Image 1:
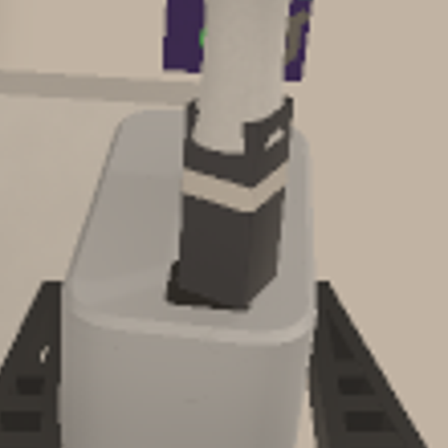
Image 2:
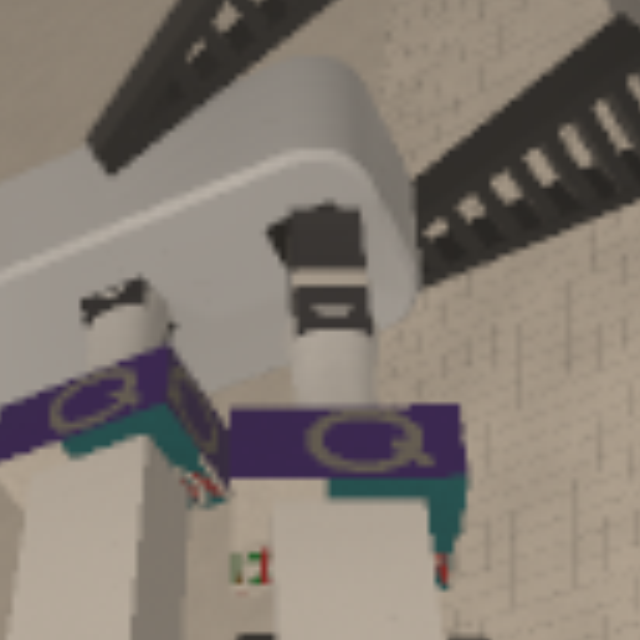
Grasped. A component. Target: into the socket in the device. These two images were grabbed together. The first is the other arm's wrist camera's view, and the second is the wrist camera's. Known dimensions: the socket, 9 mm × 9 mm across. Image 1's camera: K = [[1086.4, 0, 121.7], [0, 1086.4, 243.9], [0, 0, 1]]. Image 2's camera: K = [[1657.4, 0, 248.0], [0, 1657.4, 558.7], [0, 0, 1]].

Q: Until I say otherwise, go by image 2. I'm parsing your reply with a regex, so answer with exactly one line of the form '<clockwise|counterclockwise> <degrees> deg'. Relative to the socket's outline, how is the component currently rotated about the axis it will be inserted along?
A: clockwise 26 deg
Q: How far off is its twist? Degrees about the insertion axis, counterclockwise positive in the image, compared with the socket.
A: -26
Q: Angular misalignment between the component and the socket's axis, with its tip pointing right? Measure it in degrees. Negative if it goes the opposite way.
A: -2
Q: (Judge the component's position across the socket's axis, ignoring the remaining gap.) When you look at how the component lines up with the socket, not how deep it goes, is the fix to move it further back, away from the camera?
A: Yes
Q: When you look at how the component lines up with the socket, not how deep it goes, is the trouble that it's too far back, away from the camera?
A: No
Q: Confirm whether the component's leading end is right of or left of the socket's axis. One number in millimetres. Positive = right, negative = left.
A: 1.0
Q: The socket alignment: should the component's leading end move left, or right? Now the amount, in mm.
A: 1.0 mm left
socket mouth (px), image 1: [209, 285]
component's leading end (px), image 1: [227, 281]
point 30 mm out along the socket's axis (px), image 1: [235, 16]
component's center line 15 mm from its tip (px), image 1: [236, 154]
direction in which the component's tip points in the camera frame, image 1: [-0.01, 0.86, 0.52]
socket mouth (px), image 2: [314, 243]
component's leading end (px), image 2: [323, 234]
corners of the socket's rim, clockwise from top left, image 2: [261, 227], [335, 198], [367, 258], [295, 285]
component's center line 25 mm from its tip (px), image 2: [335, 386]
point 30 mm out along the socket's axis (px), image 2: [318, 422]
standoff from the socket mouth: 1.8 mm
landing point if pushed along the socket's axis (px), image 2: [323, 225]
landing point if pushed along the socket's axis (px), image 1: [225, 296]
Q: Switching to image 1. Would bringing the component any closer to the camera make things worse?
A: Yes
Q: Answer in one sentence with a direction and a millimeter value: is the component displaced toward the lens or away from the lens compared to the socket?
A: It is displaced 1.9 mm toward the lens.
